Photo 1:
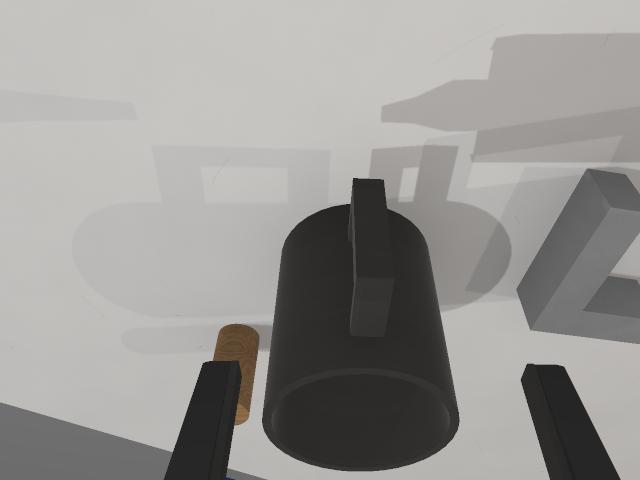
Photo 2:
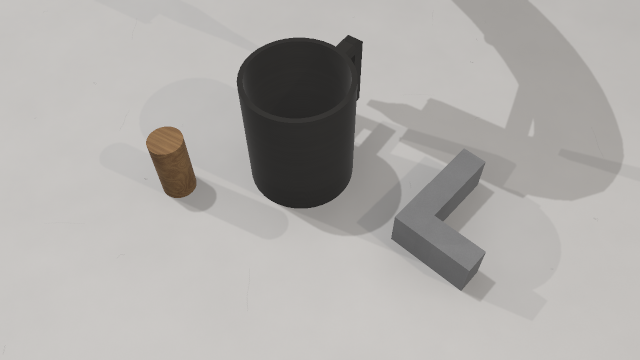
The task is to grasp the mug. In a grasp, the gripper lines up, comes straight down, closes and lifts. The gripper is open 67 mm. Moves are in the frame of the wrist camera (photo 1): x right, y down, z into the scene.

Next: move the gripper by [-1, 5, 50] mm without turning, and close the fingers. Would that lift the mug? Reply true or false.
false

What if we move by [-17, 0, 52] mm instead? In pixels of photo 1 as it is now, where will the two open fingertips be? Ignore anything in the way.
[213, 331] and [413, 332]

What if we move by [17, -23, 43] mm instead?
[312, 262] and [524, 263]
